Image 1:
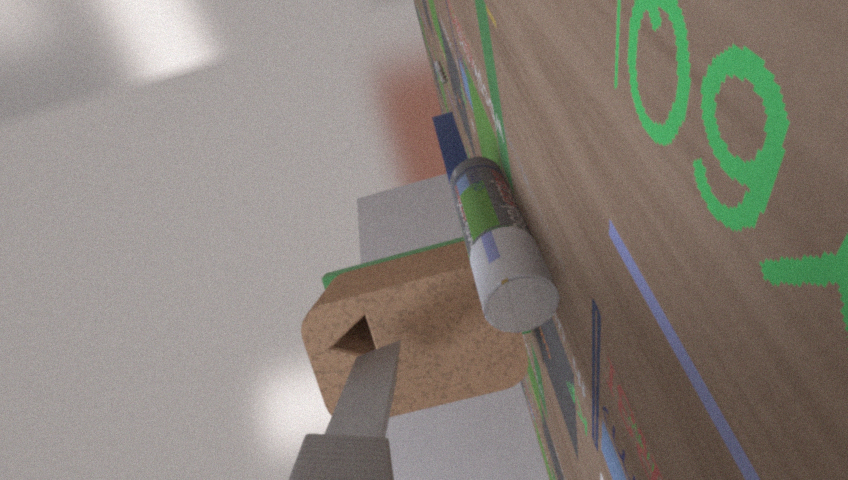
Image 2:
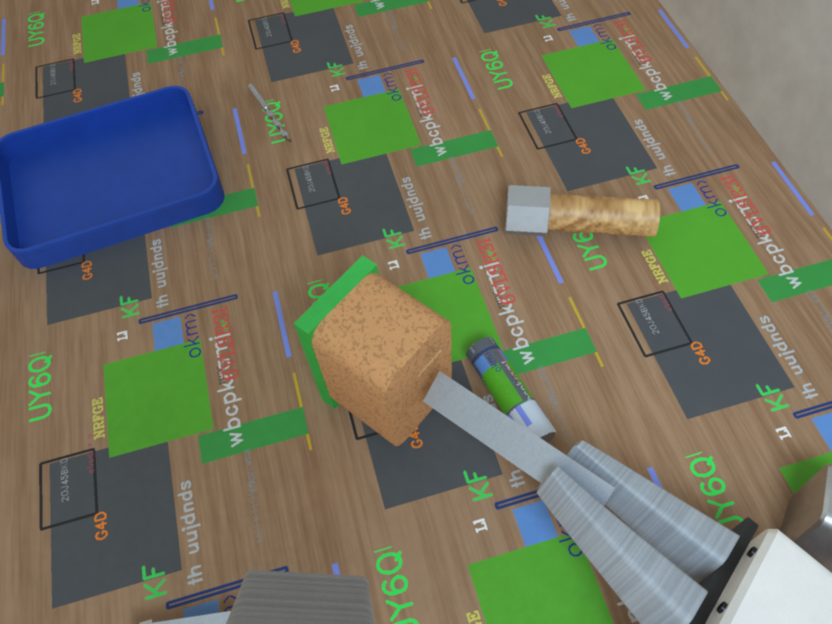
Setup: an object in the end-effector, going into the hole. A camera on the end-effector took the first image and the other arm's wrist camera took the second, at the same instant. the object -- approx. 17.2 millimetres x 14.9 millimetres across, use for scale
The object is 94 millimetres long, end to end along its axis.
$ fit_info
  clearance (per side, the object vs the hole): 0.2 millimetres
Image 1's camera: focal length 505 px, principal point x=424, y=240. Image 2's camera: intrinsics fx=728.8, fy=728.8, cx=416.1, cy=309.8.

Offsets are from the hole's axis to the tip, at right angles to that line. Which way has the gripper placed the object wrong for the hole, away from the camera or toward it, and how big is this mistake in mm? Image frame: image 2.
Away from the camera, 6 mm.

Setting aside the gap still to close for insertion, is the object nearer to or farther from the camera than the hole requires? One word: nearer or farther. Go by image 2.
farther

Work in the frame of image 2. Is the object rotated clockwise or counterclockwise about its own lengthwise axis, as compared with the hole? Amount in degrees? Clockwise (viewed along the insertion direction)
Clockwise, 22.1°

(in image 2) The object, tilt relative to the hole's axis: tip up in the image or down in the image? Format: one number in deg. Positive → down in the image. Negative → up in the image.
1.0

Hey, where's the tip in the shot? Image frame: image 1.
x=384, y=360

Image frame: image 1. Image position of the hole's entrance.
x=358, y=340

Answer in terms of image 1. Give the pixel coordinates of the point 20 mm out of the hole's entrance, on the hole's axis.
x=348, y=364

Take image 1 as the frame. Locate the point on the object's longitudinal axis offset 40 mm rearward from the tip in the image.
x=367, y=421

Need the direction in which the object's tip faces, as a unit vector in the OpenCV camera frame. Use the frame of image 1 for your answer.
[0.04, -0.18, 0.98]

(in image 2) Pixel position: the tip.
x=435, y=385

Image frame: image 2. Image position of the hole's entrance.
x=430, y=357

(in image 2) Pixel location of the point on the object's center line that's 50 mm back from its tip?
x=522, y=444

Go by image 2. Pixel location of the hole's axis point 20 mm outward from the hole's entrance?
x=463, y=380

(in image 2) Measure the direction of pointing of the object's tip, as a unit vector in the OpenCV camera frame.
[-0.79, -0.50, 0.36]

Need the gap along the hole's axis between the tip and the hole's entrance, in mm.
8 mm

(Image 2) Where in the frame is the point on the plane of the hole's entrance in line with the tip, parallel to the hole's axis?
x=422, y=375

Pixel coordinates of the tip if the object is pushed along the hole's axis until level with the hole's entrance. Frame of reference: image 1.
x=386, y=351

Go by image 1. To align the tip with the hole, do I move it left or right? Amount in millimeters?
Left, 11 mm

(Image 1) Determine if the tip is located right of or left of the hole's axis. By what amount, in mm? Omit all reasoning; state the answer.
Right, 11 mm
